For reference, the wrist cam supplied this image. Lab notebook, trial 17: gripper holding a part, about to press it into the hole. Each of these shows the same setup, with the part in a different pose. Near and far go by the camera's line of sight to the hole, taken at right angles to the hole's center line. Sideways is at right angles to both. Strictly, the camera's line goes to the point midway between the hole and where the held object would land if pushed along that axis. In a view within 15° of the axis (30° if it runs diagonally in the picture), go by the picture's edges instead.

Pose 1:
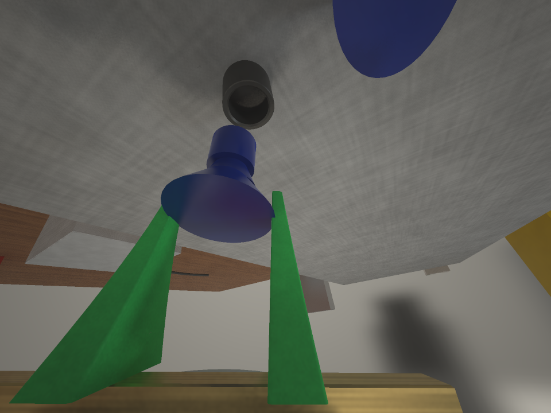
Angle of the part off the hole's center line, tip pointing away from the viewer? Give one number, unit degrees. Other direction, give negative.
-1.5
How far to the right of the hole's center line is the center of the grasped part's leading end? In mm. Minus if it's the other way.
-8.6

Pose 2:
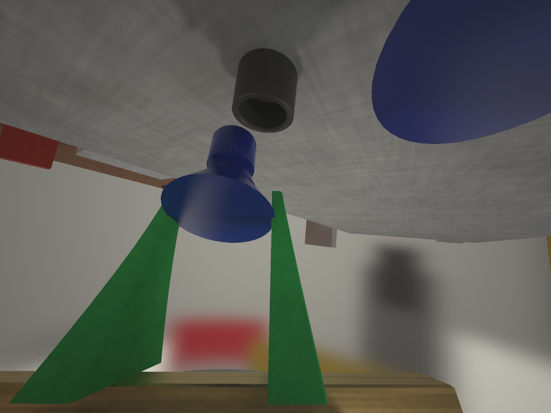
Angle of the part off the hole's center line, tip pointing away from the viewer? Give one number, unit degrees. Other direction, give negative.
21.0
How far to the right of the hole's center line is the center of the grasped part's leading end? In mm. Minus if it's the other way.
-11.8

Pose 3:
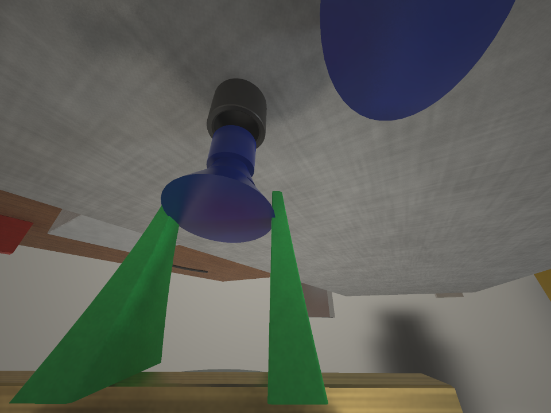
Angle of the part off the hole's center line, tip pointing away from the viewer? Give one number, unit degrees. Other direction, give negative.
0.0
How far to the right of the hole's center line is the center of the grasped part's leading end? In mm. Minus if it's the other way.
0.0

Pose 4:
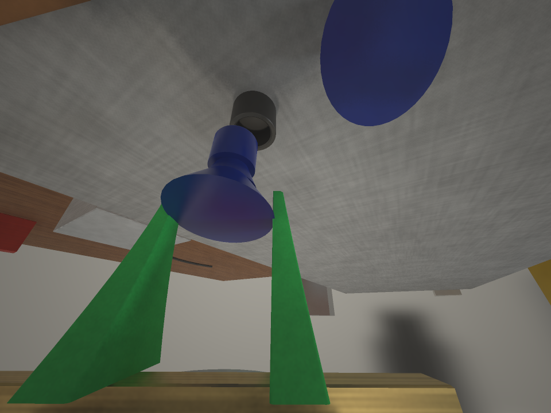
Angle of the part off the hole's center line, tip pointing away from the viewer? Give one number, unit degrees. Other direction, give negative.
-0.3
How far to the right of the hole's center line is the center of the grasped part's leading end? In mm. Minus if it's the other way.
-8.2

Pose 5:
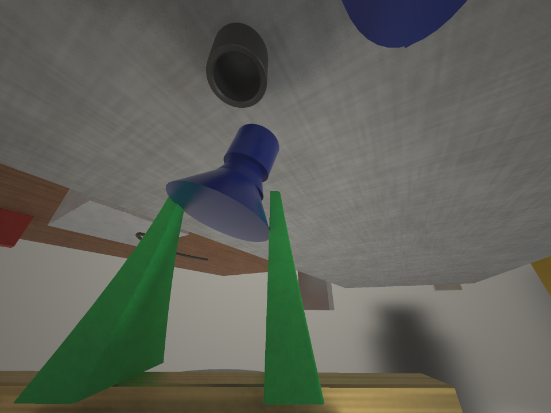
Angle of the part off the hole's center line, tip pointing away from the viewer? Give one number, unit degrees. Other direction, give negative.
-7.9
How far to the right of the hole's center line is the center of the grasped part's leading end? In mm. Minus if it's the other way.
14.0

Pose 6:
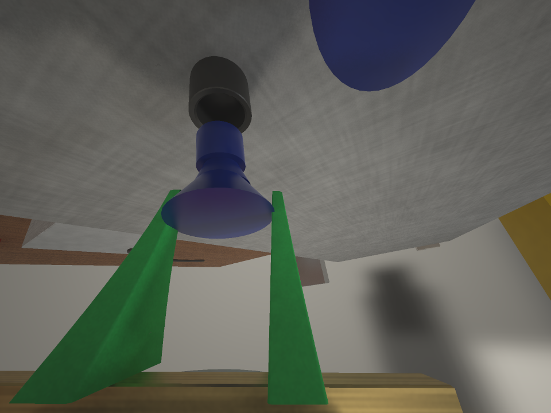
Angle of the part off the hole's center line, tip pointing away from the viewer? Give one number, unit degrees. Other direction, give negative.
-1.1
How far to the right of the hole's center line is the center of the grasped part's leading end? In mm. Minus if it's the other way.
-1.1

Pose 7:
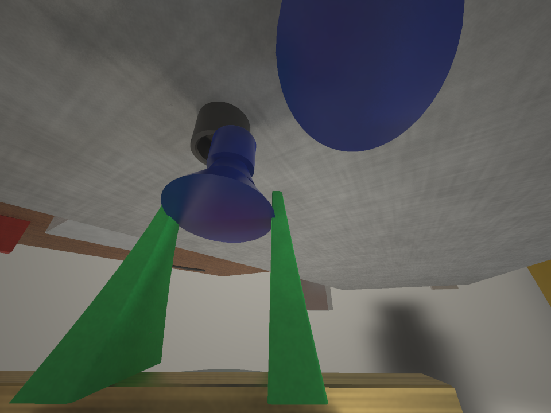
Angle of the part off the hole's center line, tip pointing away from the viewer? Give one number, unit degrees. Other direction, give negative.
1.3
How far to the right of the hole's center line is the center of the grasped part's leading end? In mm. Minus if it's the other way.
6.8

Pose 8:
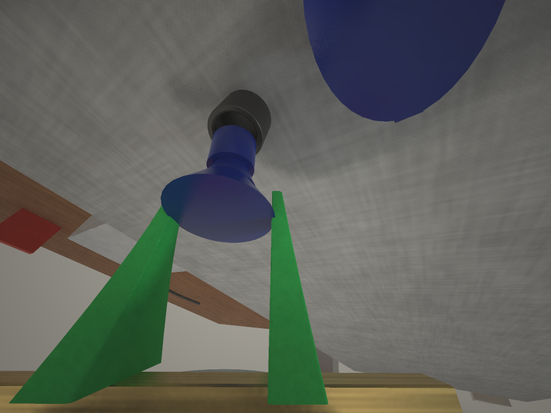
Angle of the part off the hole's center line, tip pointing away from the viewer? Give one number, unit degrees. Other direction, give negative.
-4.8
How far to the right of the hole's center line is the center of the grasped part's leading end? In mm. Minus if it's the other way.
1.8
